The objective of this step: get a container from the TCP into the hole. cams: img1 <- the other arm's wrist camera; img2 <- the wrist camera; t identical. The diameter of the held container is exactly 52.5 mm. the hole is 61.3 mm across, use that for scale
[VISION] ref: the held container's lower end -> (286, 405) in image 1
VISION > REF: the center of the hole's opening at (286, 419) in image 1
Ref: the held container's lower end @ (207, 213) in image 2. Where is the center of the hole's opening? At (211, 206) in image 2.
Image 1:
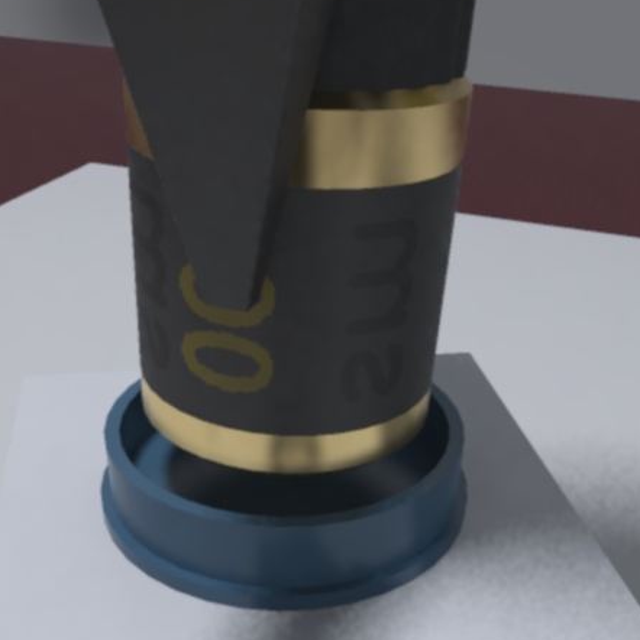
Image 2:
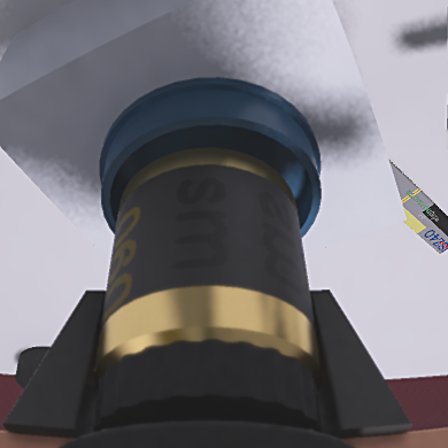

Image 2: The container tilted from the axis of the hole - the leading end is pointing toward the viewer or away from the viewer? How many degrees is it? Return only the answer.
Away, 2°
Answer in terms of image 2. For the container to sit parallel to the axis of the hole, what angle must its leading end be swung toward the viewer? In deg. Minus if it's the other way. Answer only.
2
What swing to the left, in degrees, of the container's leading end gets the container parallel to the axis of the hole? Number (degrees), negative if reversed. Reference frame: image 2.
1
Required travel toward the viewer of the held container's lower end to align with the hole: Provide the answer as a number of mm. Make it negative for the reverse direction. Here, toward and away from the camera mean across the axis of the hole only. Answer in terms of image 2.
0.4
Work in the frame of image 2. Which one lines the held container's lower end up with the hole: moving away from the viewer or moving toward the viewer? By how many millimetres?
Toward, 0.4 mm
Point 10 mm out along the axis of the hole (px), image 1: (286, 372)
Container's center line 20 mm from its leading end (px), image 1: (290, 304)
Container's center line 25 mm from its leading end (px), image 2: (207, 279)
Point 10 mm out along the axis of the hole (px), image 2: (212, 231)
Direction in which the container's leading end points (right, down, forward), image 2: [0.02, -0.69, 0.72]
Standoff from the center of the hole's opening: 2.4 mm
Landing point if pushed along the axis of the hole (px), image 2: (207, 207)
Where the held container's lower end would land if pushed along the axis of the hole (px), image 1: (286, 416)
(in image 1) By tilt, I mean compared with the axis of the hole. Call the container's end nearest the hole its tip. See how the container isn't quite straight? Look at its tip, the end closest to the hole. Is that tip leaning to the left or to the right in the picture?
Left
